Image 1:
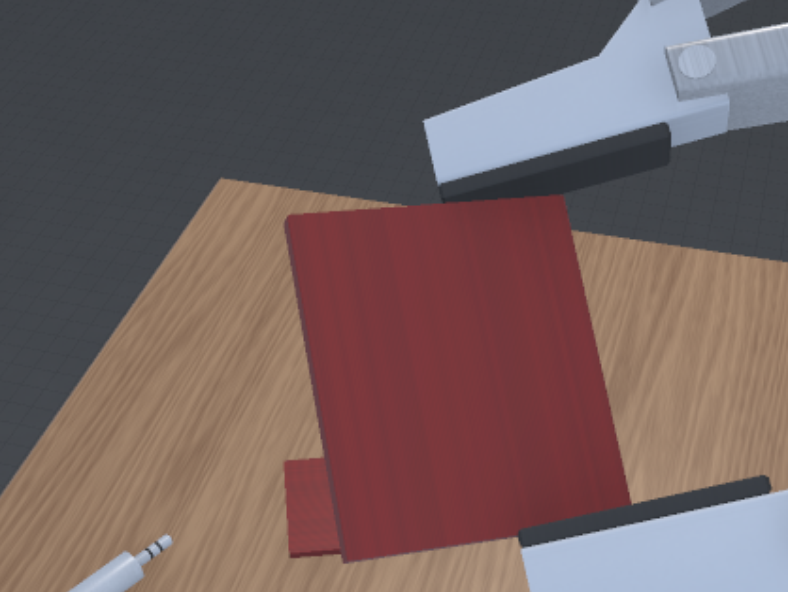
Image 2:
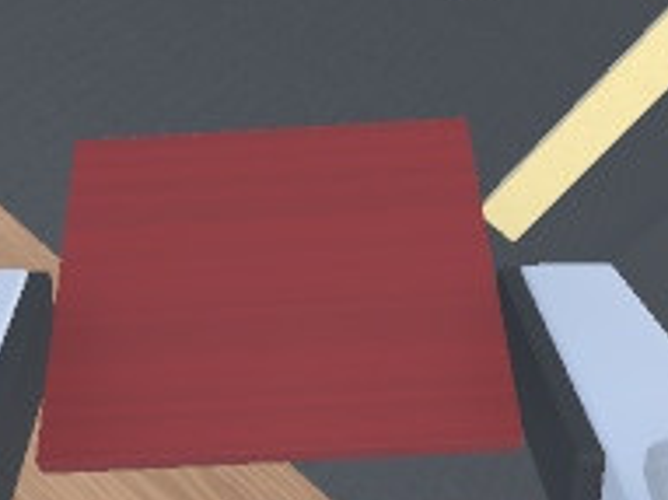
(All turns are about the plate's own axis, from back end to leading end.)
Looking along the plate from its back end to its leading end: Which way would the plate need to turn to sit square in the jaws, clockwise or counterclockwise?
Clockwise
